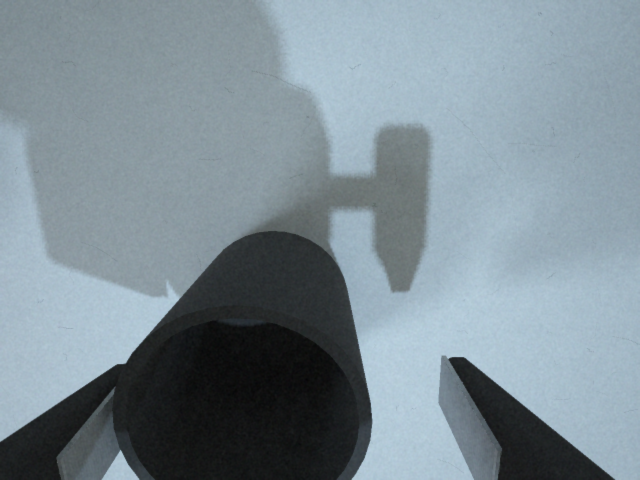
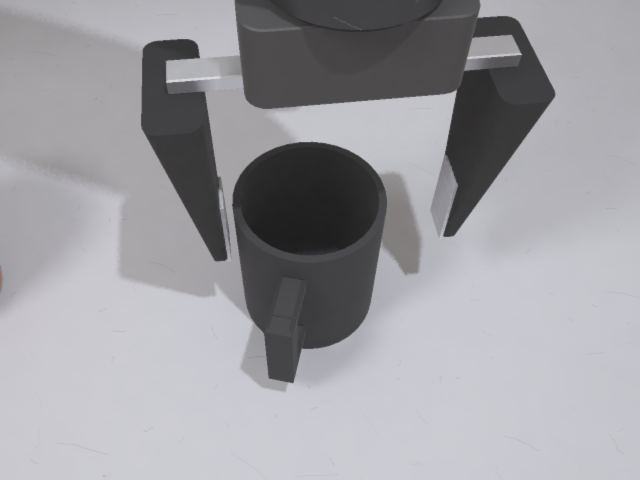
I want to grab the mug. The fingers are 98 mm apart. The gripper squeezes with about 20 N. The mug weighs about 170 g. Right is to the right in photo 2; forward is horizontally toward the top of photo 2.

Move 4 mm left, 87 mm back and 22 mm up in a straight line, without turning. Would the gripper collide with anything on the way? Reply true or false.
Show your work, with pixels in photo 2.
Path of the gripper's tip: (334, 235) to (329, 391)
Height above the table: 57 mm to 78 mm
Nothing is in the way.
Answer: false
